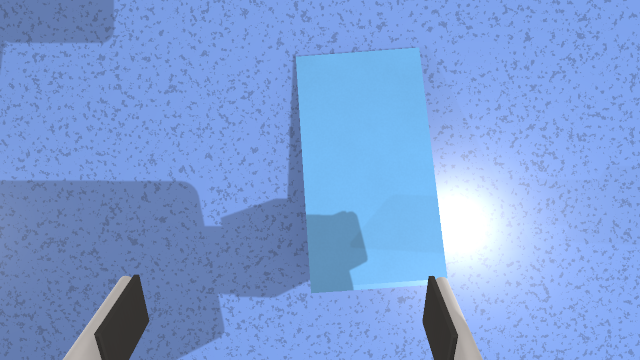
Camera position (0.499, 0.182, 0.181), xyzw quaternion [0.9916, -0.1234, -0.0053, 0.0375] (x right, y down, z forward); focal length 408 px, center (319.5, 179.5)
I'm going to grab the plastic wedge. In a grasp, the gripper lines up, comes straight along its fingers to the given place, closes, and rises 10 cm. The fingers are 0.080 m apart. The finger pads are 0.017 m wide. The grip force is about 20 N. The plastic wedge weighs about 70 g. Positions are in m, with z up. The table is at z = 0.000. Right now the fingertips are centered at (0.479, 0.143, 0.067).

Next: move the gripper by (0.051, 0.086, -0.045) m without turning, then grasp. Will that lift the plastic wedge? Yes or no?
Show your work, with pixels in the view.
Open fingertips: (262, 8) and (473, 9)
Their height above the table: 0.022 m
Way in: clear.
Between the pads: nothing. They close 0.028 m to the side of it.
Answer: No

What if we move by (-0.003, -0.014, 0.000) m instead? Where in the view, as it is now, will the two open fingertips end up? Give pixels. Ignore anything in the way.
(148, 345) and (425, 346)

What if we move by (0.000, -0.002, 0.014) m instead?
(123, 327) and (441, 328)

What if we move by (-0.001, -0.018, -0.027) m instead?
(189, 318) and (414, 318)
